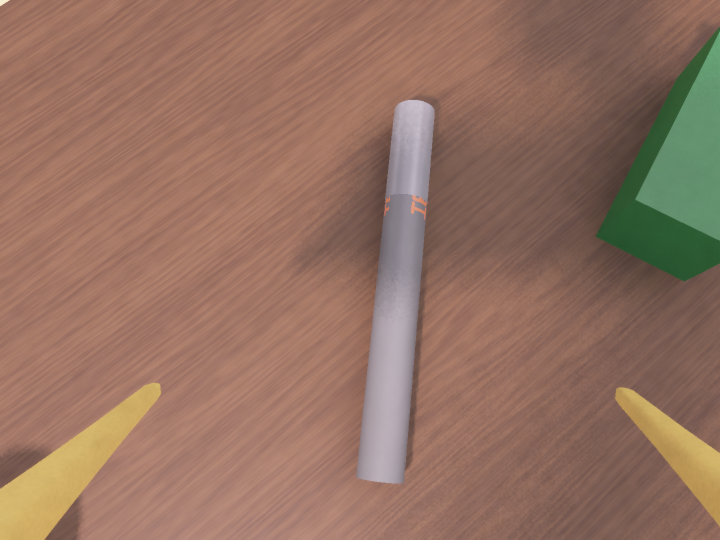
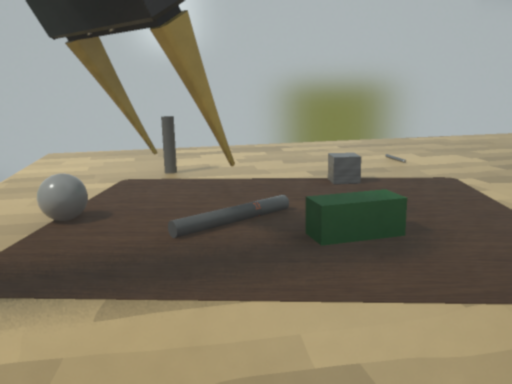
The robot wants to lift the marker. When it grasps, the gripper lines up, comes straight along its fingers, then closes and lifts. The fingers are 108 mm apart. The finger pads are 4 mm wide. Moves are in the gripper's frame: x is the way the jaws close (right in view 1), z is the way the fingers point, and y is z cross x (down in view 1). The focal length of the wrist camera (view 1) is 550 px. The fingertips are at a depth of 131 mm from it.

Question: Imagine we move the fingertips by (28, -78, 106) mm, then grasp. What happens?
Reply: The fingers miss it, and close on air.

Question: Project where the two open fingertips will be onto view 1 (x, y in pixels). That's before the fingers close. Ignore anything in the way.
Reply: (318, 88) and (597, 84)

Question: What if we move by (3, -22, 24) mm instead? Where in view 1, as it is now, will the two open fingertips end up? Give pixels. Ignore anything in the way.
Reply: (198, 276) and (598, 277)

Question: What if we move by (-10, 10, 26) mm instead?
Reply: (163, 381) and (537, 385)

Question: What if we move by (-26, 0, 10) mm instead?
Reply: (79, 372) and (496, 375)

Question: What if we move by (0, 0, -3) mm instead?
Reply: (155, 394) and (619, 399)
